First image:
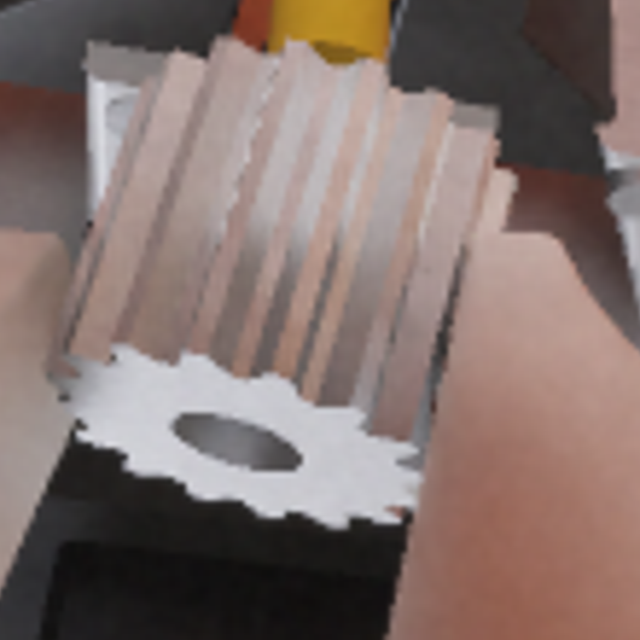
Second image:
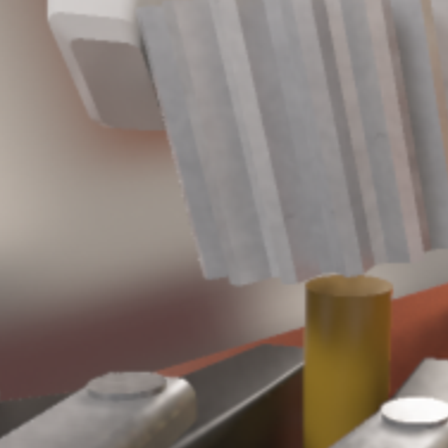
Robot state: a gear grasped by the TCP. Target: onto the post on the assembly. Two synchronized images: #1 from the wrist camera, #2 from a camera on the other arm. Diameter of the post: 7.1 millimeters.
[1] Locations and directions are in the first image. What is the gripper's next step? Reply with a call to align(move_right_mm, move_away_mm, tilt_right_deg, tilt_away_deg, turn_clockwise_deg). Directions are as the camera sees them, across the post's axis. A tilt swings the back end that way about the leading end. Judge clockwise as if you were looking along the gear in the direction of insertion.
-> align(-0.3, -1.4, 11, -2, 0)
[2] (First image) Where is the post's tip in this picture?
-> [325, 75]
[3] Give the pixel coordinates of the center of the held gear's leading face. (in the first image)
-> [325, 148]
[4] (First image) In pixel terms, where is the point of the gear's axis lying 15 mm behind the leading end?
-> [255, 380]
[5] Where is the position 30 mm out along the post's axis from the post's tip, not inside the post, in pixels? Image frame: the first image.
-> [292, 566]
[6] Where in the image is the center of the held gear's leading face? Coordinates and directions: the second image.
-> [351, 241]
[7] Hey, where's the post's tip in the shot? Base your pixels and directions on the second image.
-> [349, 285]
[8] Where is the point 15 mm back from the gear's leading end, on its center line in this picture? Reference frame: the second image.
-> [314, 53]
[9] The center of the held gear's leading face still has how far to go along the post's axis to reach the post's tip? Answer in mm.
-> 4.1 mm
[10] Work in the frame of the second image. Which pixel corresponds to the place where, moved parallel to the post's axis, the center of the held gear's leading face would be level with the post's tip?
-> [350, 289]
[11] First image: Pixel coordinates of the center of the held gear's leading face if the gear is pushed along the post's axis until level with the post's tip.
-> [330, 88]
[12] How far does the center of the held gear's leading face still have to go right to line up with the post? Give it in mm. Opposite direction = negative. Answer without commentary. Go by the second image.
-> -0.1
